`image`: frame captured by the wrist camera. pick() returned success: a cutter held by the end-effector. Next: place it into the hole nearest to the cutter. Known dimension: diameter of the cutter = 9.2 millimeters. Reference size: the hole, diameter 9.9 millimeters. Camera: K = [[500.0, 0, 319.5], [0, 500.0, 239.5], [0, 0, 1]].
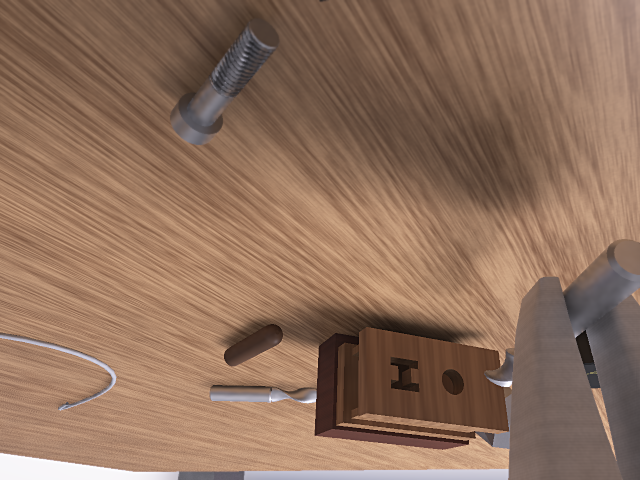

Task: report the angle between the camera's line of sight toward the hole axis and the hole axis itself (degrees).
37

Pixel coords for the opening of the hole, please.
(452,381)

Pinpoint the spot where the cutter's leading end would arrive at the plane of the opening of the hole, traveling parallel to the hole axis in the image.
(449,395)

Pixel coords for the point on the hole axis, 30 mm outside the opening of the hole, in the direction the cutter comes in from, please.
(503,362)

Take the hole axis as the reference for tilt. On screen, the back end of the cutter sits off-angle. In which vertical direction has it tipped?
Up

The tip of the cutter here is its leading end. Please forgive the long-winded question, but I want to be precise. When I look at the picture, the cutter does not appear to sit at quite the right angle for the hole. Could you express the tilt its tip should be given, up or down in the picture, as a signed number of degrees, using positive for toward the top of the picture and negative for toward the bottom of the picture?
+9°

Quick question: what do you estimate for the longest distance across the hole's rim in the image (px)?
27

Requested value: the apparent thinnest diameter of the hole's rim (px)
20

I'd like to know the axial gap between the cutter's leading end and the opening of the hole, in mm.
28.1

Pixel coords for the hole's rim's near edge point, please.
(443,385)

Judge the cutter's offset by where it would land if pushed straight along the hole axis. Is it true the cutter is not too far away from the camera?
Yes

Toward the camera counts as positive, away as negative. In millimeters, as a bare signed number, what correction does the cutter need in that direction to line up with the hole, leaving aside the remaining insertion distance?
-3.9

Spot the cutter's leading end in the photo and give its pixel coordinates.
(497,378)

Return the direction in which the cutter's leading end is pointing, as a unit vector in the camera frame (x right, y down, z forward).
[0.00, 0.51, 0.86]

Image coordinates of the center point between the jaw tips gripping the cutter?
(567,286)

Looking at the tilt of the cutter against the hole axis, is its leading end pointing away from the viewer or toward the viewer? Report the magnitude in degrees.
19 deg away

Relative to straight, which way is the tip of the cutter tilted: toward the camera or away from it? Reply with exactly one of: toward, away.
away

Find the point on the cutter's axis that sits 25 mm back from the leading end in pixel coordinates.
(523,355)
